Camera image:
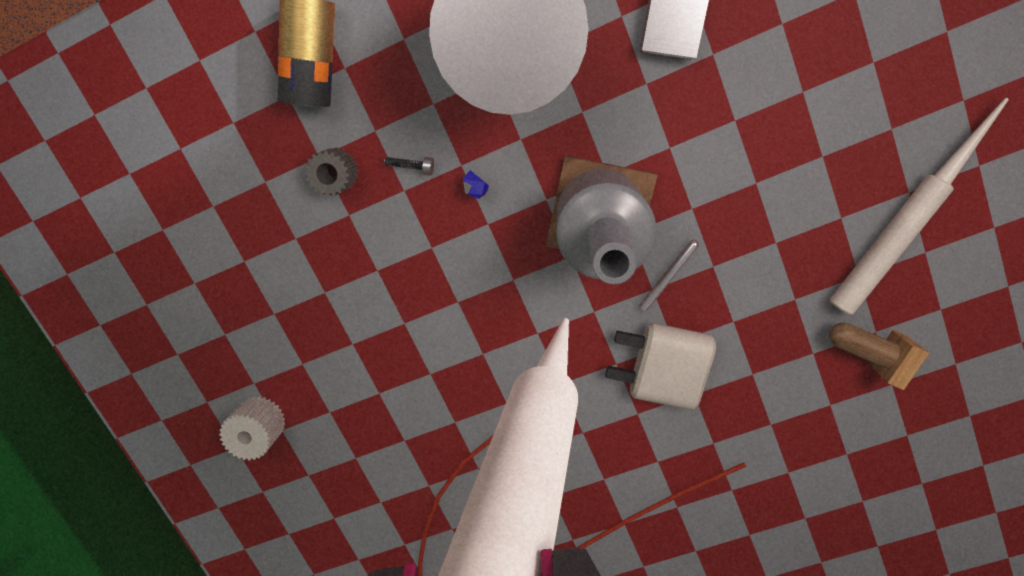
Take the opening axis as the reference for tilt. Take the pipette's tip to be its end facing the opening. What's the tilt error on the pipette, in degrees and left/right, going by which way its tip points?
5° right
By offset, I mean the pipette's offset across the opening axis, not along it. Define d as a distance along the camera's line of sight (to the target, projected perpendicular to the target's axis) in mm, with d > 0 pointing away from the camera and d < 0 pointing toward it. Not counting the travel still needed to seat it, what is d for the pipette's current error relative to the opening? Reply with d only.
-9
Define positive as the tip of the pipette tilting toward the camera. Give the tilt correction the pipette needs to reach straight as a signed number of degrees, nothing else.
2
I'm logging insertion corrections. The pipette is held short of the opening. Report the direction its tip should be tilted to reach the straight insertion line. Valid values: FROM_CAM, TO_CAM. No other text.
TO_CAM
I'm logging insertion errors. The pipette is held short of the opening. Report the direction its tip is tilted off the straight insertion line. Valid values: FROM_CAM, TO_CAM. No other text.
FROM_CAM
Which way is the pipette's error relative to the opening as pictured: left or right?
Left
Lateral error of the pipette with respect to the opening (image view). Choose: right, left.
Left
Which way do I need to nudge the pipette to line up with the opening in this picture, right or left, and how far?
Right, 18 mm
